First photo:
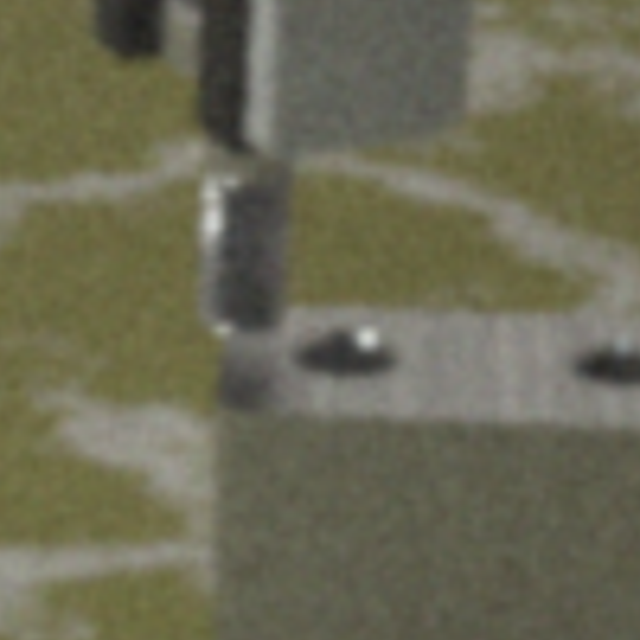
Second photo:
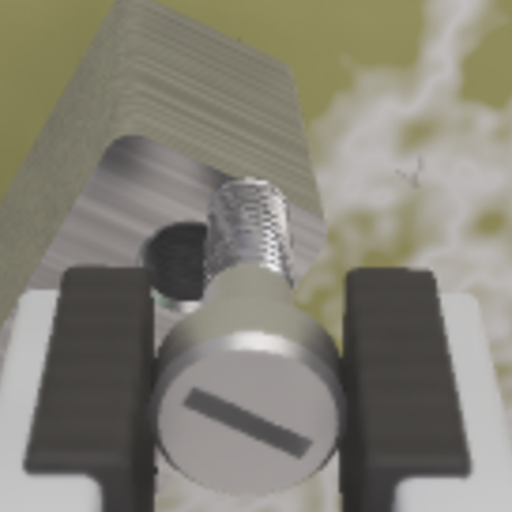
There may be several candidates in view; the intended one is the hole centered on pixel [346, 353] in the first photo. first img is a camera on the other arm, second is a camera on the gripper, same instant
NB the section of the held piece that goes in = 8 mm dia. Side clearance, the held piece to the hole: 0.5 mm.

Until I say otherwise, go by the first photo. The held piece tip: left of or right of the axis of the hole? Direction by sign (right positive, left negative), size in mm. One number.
-9.3
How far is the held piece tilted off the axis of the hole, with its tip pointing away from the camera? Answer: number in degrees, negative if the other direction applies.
4
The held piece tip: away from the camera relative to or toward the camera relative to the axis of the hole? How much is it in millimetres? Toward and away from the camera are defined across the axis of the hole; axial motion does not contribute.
away, 1.7 mm
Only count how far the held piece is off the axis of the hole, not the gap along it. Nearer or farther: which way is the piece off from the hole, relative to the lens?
Farther
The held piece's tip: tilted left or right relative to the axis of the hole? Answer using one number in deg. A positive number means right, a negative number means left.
-2
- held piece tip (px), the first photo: (241, 317)
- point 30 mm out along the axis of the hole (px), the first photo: (355, 21)
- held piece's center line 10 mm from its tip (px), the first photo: (246, 213)
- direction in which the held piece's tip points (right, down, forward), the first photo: [-0.02, 0.91, 0.42]
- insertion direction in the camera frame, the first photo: [0.01, 0.93, 0.36]
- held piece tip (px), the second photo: (249, 212)
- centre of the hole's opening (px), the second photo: (188, 267)
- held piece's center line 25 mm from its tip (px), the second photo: (248, 381)
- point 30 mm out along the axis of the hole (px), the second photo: (200, 483)
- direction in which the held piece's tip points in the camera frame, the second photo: [0.01, -0.36, 0.93]
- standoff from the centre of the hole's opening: 2.5 mm
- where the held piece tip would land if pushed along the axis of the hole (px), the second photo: (247, 198)
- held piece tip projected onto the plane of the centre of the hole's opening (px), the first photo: (241, 343)
